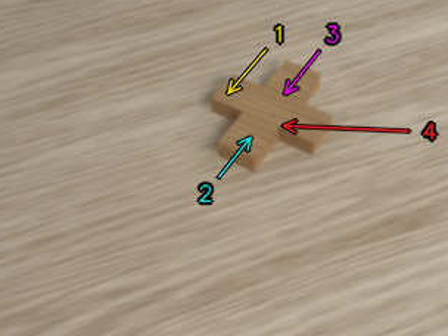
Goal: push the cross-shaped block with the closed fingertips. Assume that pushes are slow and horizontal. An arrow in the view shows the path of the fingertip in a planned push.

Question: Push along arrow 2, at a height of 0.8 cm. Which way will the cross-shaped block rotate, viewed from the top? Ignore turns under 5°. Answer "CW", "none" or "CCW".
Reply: none
